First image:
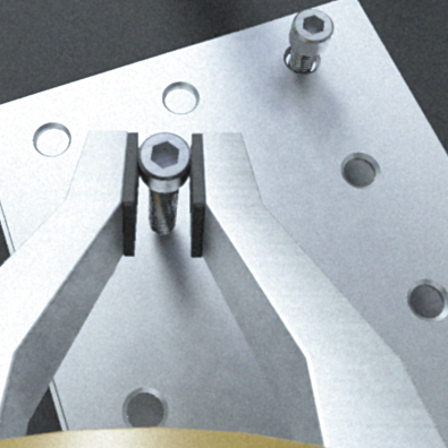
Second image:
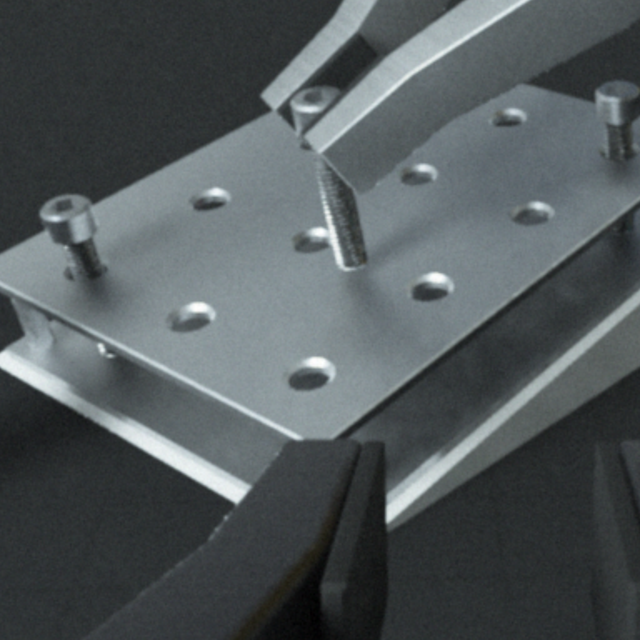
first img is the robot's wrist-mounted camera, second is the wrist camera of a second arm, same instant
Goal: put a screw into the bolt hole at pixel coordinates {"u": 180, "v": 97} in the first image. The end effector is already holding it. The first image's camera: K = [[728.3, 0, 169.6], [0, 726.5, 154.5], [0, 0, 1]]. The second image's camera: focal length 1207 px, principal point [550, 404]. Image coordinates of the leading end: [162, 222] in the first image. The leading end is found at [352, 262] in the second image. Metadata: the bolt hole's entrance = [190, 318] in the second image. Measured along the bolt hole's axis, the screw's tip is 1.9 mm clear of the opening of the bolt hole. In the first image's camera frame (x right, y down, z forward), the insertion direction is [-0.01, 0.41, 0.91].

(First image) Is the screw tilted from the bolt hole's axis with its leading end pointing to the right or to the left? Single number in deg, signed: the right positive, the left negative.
-1

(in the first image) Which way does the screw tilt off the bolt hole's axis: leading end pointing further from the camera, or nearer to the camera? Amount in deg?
1° nearer

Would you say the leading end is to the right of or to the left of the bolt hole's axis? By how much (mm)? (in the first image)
2.9 mm left

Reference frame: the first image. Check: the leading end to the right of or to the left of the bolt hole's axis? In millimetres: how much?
2.9 mm left

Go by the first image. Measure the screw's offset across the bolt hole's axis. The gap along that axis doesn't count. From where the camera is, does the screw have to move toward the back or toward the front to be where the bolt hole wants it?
back
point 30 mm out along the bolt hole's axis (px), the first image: [185, 22]
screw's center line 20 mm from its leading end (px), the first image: [163, 185]
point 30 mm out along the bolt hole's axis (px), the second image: [145, 170]
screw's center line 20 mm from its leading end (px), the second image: [332, 167]
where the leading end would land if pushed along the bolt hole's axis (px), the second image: [354, 270]
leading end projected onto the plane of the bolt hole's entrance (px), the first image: [162, 225]
